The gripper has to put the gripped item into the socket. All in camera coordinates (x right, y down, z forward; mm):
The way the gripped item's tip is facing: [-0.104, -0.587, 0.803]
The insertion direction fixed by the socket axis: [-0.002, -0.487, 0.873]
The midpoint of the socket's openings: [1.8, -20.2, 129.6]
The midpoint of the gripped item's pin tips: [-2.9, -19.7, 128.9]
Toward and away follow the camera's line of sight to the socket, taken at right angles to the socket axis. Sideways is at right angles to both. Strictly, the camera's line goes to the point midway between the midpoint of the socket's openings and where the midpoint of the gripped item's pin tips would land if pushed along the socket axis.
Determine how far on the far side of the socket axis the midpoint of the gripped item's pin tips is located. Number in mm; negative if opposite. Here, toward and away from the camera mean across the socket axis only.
0.1
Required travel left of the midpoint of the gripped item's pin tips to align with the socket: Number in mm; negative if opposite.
-4.7
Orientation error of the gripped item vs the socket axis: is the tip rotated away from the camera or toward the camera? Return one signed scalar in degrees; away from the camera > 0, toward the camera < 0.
-7
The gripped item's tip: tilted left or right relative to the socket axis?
Left
